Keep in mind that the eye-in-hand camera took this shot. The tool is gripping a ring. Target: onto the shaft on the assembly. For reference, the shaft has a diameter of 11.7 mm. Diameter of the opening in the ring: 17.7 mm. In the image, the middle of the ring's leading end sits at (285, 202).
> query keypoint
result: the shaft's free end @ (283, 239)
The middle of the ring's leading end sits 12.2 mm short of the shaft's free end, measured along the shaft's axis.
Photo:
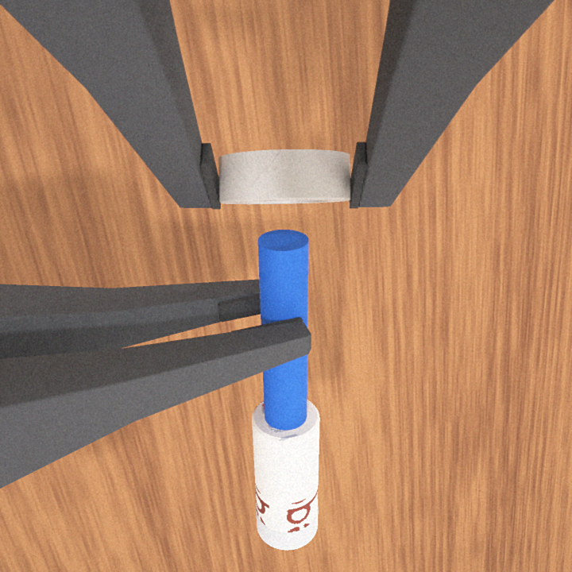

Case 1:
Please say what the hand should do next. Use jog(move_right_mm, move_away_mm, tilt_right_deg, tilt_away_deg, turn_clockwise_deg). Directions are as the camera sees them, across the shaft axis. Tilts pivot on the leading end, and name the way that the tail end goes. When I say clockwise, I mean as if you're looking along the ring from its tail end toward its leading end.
jog(-0.5, 7.5, 1, -23, 0)

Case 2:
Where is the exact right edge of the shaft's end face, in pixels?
(308, 239)

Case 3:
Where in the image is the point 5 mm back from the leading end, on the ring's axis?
(284, 177)

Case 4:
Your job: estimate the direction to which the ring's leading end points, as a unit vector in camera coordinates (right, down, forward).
[0.02, 0.99, 0.11]

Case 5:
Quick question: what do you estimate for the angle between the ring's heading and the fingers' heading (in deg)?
63.2

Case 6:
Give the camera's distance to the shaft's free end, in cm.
13.4 cm

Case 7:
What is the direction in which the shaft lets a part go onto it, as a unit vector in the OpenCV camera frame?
[0.01, 0.87, 0.49]

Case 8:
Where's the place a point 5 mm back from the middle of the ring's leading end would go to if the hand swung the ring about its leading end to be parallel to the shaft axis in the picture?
(284, 179)

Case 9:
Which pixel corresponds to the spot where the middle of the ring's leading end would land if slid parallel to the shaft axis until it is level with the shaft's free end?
(285, 254)
